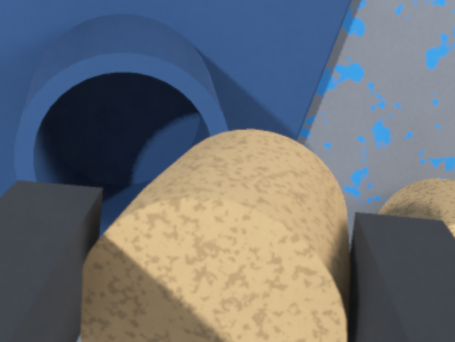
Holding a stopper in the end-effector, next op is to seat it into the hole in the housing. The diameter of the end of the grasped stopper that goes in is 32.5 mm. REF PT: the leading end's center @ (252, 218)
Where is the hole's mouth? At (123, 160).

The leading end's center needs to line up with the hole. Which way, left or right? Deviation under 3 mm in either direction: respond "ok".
left

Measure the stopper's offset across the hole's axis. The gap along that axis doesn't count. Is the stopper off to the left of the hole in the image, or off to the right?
It's off to the right.

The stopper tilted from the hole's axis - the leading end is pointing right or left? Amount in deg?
right, 17 degrees

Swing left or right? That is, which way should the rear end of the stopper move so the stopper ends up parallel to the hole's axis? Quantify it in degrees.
right, 17 degrees

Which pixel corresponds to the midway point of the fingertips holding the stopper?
(222, 255)

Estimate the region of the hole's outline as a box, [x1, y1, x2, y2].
[33, 72, 213, 243]

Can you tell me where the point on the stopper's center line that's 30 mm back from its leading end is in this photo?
(212, 312)

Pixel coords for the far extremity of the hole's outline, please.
(139, 242)

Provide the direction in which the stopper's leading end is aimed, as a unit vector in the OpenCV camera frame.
[0.24, -0.41, 0.88]

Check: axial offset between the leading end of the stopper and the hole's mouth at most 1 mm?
no

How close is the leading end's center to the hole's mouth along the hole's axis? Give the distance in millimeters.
38.1 mm

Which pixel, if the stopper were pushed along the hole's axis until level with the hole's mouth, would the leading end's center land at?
(228, 143)

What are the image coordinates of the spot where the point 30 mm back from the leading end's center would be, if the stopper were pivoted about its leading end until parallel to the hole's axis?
(280, 305)

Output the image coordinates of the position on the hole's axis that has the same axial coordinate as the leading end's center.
(125, 239)
